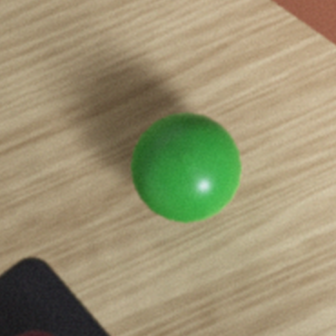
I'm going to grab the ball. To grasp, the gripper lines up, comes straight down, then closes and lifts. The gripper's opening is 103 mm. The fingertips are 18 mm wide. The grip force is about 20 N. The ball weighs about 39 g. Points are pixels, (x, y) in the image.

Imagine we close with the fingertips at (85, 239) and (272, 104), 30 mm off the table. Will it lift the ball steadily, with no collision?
Yes.
